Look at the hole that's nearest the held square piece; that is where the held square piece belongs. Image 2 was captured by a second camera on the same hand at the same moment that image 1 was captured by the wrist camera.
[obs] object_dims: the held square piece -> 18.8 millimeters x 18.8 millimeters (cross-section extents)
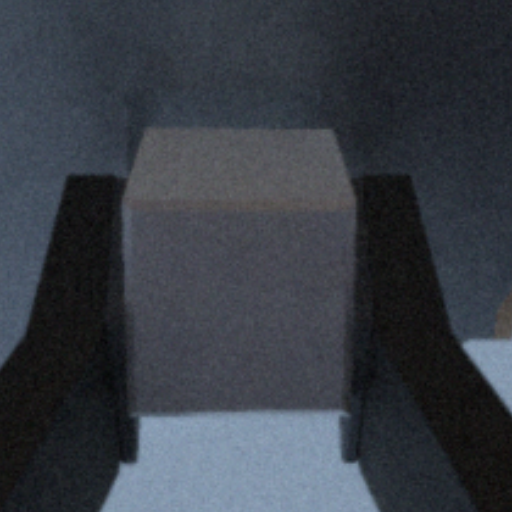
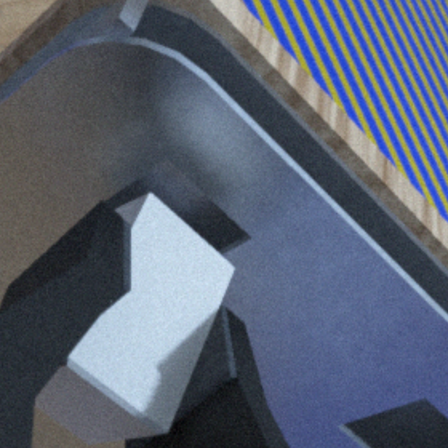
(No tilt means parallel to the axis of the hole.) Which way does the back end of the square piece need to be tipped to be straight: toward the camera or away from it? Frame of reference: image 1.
The back end needs to be tipped away from the camera.
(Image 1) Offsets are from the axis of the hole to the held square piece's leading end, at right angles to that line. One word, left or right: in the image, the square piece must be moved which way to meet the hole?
left
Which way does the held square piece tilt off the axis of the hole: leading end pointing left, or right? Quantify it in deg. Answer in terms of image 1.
0°
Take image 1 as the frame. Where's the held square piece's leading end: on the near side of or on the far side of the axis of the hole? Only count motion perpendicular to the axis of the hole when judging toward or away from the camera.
far side
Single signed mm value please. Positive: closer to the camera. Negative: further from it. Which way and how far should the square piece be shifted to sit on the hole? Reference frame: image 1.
1
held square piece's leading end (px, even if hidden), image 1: (239, 217)
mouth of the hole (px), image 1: (221, 178)
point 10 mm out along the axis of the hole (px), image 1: (220, 218)
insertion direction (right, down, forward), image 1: [-0.02, -0.48, 0.88]
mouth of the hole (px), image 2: (168, 225)
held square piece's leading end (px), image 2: (156, 243)
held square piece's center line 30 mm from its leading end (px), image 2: (81, 401)
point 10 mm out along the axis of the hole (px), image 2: (154, 268)
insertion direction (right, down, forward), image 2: [0.25, -0.72, 0.64]
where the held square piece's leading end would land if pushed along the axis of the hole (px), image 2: (166, 215)
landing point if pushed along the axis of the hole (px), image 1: (239, 190)
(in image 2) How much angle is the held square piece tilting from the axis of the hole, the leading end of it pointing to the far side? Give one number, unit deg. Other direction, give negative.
-9
